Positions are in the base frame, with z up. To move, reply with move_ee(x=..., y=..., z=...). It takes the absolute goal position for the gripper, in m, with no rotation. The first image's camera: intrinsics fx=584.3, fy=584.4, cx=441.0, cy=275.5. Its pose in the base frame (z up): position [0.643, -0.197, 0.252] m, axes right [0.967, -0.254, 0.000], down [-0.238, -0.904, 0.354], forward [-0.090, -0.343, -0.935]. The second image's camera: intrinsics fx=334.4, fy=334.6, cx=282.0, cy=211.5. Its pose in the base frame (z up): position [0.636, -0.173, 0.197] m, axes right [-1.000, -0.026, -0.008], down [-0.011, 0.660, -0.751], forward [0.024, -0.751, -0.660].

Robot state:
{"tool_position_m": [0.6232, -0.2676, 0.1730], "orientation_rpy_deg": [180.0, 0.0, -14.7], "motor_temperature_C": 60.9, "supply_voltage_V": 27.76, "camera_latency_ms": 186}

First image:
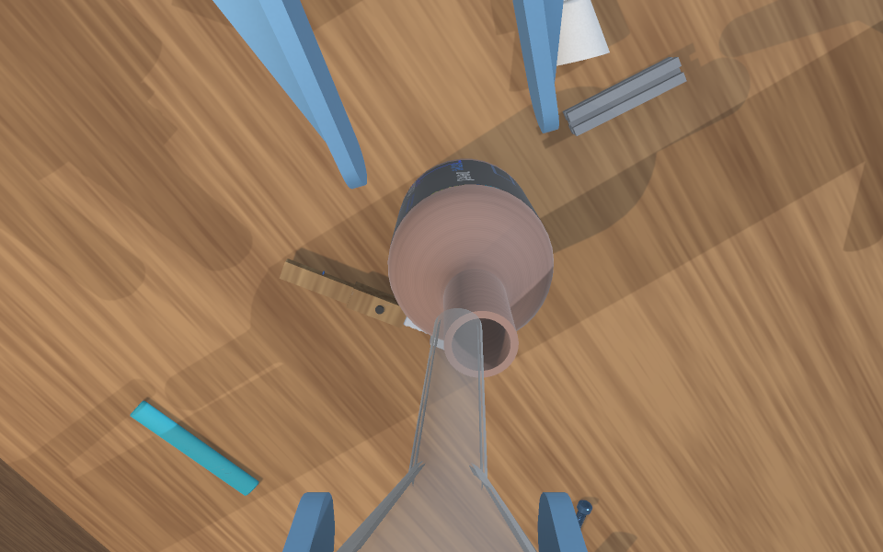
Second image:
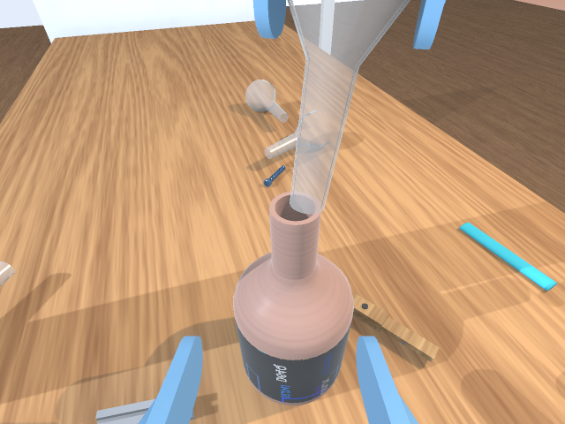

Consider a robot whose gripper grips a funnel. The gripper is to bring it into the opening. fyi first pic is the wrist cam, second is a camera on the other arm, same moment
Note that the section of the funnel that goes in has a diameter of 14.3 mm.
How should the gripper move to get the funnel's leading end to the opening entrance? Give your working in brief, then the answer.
Now at [0.6232, -0.2676, 0.1730]
Move by [0.0036, -0.0117, -0.0107]
x: 0.6232 + 0.0036 = 0.6268
y: -0.2676 - 0.0117 = -0.2793
z: 0.1730 - 0.0107 = 0.1623
Answer: move_ee(x=0.6268, y=-0.2793, z=0.1623)
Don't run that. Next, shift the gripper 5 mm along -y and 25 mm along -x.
move_ee(x=0.5982, y=-0.2726, z=0.1730)
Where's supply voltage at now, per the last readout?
27.76 V
